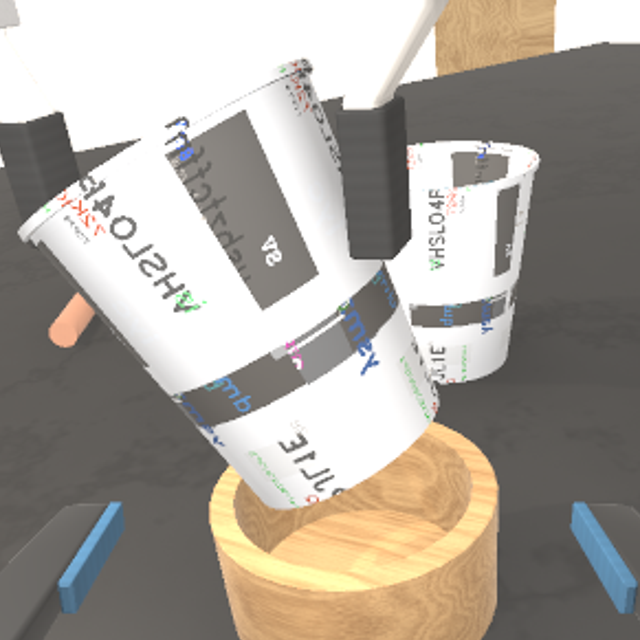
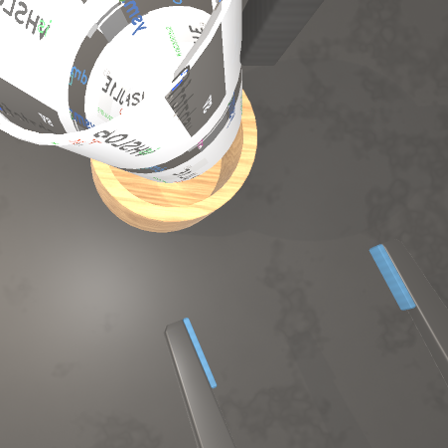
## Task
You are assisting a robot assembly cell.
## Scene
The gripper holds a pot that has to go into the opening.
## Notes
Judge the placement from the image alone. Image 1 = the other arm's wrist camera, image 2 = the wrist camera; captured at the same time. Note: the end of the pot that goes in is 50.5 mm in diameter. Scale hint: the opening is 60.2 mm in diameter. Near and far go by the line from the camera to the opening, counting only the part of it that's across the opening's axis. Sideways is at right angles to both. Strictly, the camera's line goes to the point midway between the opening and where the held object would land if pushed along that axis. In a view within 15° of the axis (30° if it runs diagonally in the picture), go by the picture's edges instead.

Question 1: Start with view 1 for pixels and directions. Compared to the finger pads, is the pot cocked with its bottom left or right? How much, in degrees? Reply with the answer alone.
26° right
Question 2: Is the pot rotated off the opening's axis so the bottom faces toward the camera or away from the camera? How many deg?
12° toward
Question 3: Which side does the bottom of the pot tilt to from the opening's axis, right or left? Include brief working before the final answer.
Bottom at (348, 443)
50 mm back along its center line: (239, 268)
If it were straight, that would be at (325, 250)
The difference has a component of 90.1 px left
At about 4.51 px/mm, that's 90.1 / 4.51 = 20.0 mm
Its tail end leans asin(20.0 / 50) = 24° that way, so its bottom points right
Answer: right
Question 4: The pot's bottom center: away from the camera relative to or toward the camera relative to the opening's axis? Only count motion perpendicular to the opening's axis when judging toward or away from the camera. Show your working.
View 1: bottom at (348, 443), opening at (351, 486)
View 2: bottom at (175, 119), opening at (172, 136)
Let g be the gap along the axis, d the offset away from view 1's camera, and s the offset to the right in view 1
s ≈ 0.3 mm
In view 1 it looks 10.6 mm out along the axis: 0.8 g + 0.6 d = 10.6
In view 2 it looks -1.7 mm across the axis (right is positive): -0.74 d + 0.67 s = -1.7
Solving: g = 11.3 mm, d = 2.6 mm
Answer: away
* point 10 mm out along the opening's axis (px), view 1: (348, 453)
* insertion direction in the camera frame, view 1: [0.10, 0.86, 0.50]
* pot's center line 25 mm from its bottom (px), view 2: (155, 90)
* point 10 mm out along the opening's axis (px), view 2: (177, 127)
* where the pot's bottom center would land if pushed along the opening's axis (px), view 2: (171, 130)
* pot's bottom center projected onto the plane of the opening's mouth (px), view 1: (352, 480)
